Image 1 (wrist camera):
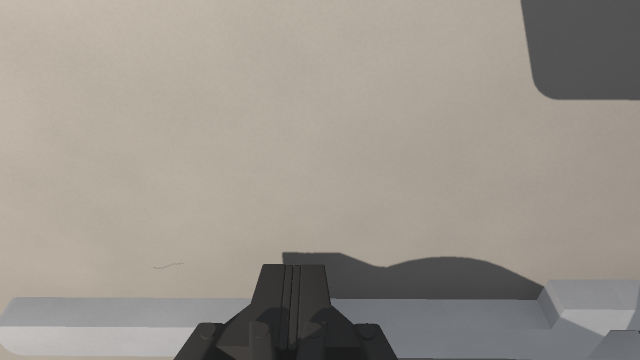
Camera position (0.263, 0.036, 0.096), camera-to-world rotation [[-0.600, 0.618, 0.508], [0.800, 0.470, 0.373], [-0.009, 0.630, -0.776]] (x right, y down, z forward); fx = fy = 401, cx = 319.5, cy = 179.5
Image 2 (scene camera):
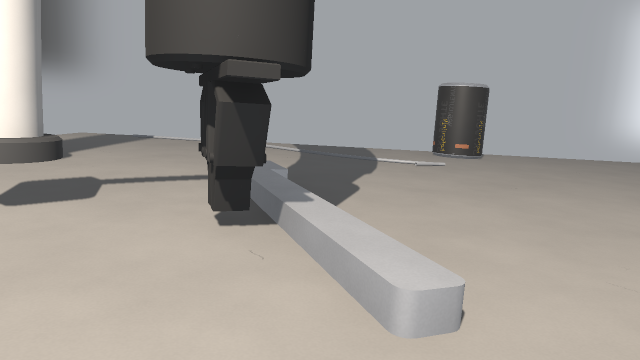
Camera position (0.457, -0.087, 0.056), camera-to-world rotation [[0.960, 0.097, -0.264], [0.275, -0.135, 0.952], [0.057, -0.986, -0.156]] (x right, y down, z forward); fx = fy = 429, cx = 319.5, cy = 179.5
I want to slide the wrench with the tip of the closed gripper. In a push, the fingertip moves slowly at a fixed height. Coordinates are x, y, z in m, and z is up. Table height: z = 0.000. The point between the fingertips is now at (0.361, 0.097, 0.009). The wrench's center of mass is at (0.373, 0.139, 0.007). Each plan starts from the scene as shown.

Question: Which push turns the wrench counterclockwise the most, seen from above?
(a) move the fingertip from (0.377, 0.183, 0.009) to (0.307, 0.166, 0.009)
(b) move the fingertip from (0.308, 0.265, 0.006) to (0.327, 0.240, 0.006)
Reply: (a)

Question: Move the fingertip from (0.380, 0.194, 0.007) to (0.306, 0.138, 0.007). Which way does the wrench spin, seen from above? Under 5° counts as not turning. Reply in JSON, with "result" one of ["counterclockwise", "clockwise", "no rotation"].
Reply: {"result": "counterclockwise"}

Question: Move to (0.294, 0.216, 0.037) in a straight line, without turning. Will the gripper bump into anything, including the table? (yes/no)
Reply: no

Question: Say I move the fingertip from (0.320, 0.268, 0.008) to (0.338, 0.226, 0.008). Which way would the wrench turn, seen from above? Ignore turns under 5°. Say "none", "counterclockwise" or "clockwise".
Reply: none

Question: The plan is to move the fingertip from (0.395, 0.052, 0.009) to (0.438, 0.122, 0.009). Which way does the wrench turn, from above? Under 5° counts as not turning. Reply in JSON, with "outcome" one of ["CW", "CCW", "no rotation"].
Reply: {"outcome": "CCW"}

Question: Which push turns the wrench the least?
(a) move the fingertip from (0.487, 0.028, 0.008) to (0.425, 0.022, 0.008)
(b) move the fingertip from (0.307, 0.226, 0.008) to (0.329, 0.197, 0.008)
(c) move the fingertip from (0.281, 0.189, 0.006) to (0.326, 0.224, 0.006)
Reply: (b)
